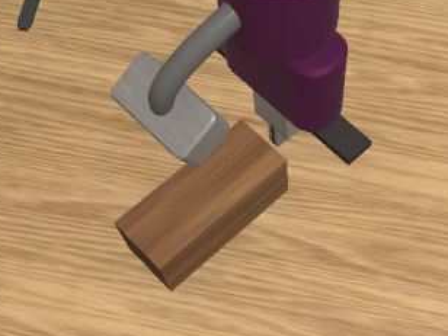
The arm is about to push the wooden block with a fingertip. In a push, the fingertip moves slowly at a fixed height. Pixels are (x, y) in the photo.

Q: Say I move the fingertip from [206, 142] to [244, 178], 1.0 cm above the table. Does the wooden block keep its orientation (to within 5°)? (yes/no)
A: no
